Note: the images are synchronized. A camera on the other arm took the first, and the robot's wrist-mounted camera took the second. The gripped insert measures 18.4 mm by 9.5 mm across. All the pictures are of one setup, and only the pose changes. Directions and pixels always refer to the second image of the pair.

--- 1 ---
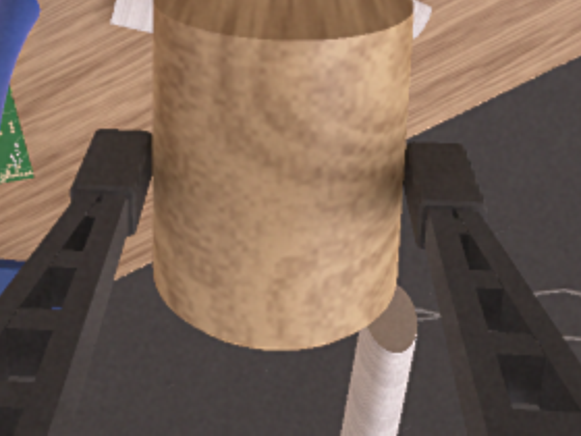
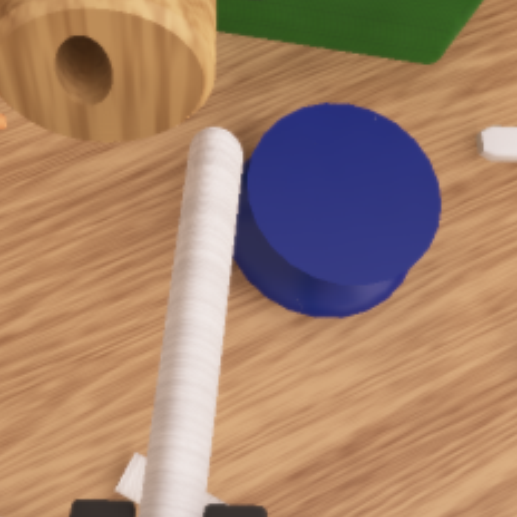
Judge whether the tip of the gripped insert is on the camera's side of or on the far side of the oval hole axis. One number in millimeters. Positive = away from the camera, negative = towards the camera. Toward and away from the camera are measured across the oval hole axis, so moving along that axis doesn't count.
+7
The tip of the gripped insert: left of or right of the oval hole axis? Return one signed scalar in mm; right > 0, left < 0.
+24
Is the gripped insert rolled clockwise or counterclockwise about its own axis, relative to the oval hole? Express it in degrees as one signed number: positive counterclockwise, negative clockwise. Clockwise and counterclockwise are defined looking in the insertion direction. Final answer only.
+3.4
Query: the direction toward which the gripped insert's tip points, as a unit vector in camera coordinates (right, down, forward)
[0.14, -0.91, 0.40]

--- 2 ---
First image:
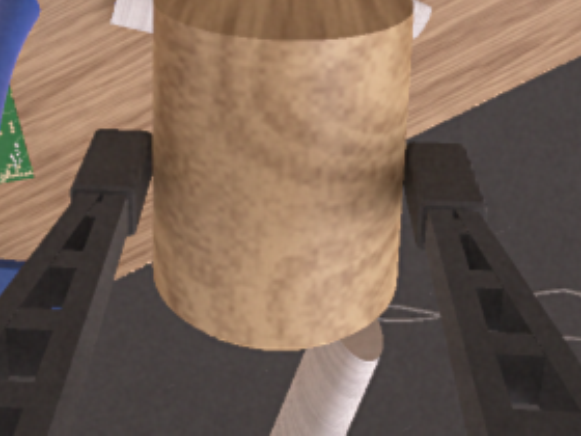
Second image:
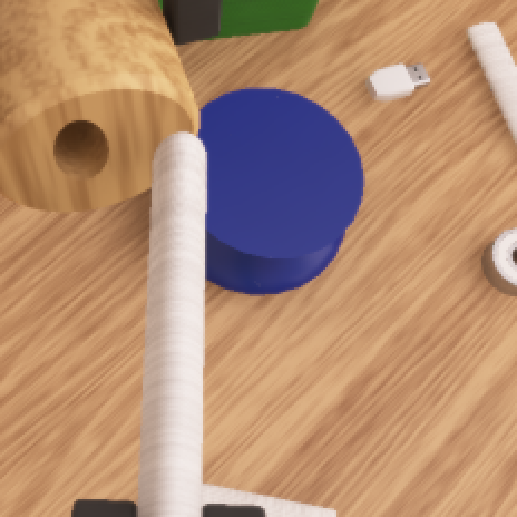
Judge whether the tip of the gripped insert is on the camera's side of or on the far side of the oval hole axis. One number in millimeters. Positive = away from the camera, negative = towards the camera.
+3
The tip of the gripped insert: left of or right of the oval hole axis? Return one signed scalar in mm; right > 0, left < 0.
+16
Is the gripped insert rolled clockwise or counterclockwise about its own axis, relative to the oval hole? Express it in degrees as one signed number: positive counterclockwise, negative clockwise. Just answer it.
-5.8
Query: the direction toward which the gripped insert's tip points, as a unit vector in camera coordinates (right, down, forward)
[0.04, -0.89, 0.45]

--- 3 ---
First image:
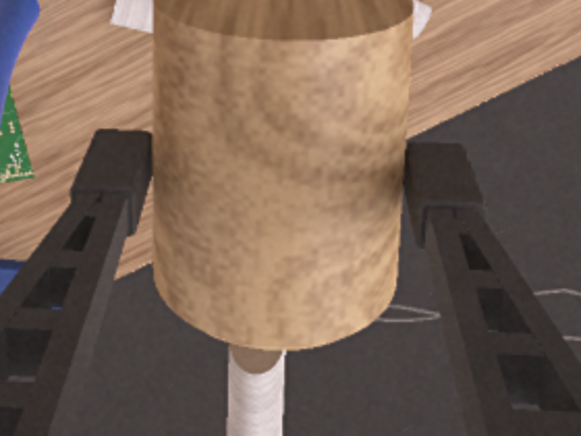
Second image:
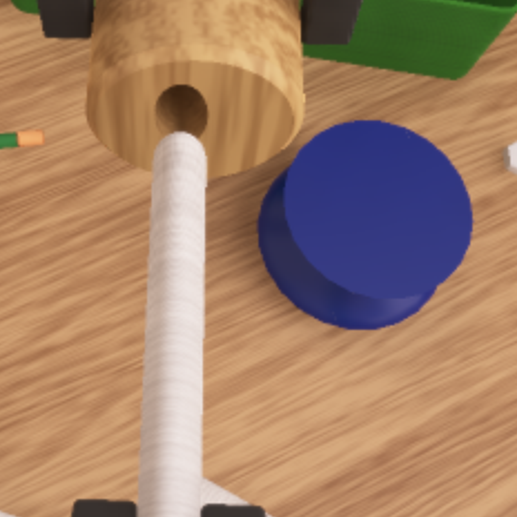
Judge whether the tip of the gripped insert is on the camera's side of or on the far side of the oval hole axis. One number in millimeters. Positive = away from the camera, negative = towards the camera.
0
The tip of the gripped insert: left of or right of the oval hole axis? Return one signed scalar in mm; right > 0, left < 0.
0
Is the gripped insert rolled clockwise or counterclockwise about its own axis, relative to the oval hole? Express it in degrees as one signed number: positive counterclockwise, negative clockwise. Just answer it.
0.0
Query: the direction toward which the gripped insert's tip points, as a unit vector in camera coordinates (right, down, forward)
[0.04, -0.89, 0.45]

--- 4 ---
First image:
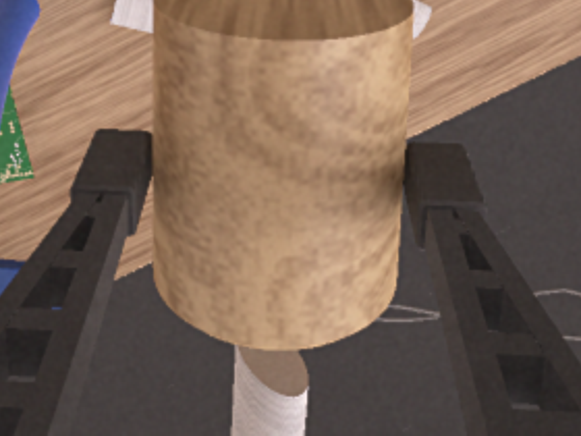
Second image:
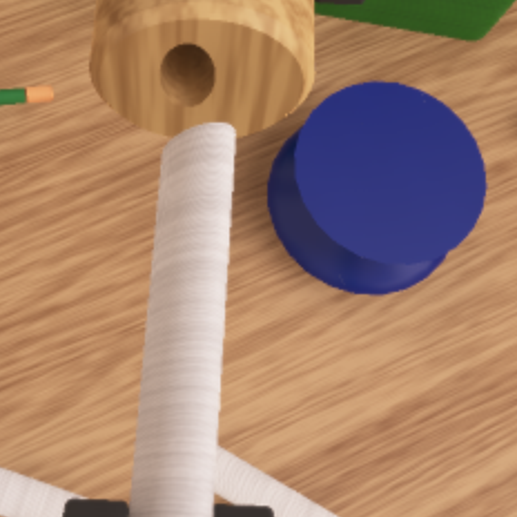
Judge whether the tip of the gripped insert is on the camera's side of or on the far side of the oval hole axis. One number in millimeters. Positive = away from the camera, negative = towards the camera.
0
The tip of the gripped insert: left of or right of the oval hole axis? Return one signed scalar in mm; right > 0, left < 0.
+2
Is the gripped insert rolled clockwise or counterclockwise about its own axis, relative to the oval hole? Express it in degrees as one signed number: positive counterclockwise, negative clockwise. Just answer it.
-30.8
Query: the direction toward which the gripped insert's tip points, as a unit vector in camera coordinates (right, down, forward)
[0.09, -0.93, 0.35]

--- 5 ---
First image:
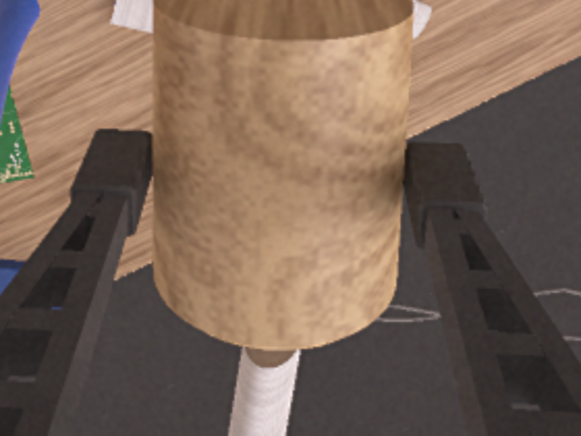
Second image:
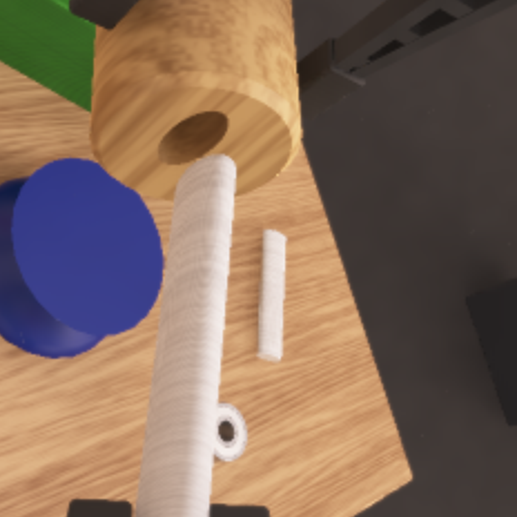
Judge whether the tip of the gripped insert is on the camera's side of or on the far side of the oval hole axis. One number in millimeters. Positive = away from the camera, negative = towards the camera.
+2
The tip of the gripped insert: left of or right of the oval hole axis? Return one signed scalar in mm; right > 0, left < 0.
+2
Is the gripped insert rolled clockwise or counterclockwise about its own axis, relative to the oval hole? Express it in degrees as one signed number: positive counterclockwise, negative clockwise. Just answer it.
+12.1
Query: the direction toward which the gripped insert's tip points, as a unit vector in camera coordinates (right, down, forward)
[0.11, -0.84, 0.53]
